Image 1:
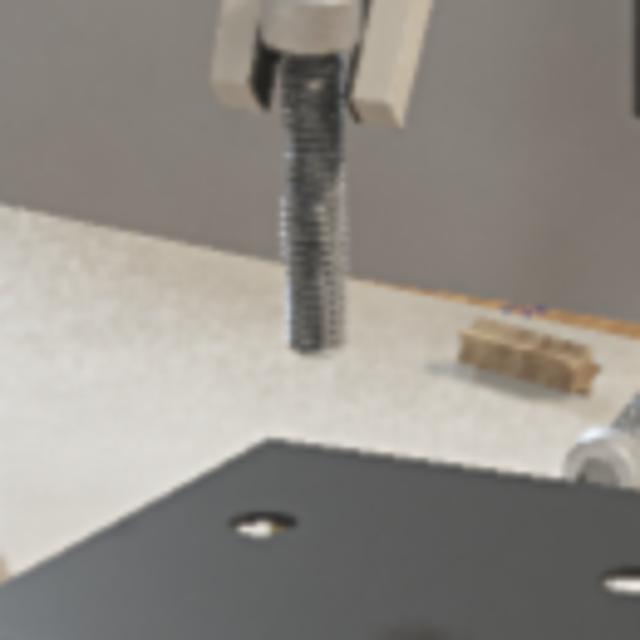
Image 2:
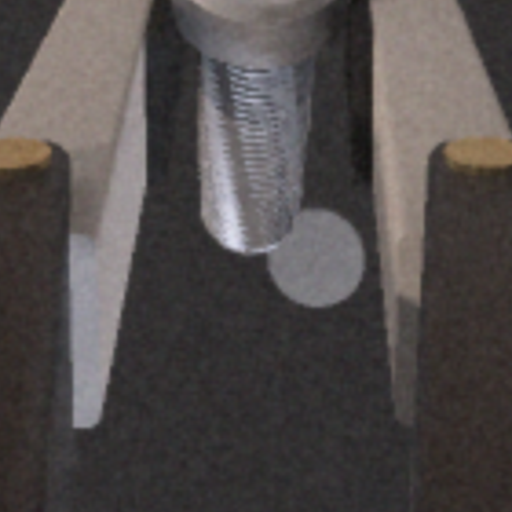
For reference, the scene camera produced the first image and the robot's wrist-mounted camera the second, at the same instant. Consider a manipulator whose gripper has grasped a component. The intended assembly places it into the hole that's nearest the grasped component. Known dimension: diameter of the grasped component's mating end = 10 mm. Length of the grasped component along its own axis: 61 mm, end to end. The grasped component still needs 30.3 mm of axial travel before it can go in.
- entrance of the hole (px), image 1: (263, 522)
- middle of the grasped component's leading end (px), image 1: (317, 345)
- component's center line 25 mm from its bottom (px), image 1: (314, 200)
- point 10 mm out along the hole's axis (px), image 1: (262, 463)
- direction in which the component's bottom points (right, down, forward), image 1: [-0.04, 0.87, 0.50]
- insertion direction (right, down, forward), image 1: [-0.02, 0.94, 0.33]
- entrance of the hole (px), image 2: (317, 255)
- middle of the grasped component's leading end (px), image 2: (250, 208)
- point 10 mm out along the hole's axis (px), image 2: (325, 242)
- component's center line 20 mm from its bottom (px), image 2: (253, 133)
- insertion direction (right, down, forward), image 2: [-0.08, 0.37, 0.92]
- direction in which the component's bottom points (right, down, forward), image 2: [-0.04, 0.53, 0.85]
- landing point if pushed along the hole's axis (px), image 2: (235, 253)
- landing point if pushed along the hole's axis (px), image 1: (320, 526)

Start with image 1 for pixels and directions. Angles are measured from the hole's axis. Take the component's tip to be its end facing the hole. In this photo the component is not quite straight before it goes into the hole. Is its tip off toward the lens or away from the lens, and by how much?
Away from the lens, 10°

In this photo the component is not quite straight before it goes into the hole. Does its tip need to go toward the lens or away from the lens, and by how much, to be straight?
Toward the lens, 10°

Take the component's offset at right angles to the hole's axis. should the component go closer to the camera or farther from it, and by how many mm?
farther from the camera, 2.5 mm

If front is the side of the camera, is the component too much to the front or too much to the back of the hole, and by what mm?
Too much to the front, 2.5 mm.

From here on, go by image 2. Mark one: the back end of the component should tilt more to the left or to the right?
right

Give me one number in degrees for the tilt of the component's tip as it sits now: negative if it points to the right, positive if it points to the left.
-3°
